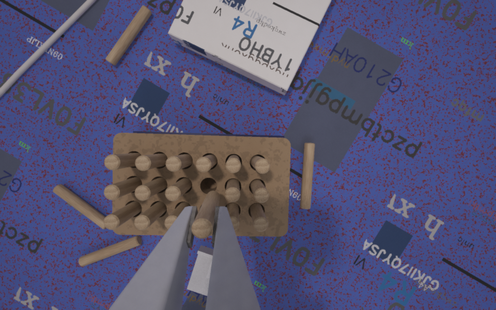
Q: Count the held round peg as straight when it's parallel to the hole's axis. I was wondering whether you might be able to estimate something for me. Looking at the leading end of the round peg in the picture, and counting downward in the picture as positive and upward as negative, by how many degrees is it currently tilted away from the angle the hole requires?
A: -2°
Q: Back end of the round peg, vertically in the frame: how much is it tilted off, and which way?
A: 2°, down
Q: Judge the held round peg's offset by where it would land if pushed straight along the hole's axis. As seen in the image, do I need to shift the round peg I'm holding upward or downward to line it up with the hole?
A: upward
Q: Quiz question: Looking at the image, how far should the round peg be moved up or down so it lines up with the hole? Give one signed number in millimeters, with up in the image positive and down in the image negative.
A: +3.7 mm
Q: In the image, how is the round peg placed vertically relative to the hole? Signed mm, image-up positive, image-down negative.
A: -3.7 mm
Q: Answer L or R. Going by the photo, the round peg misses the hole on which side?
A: R
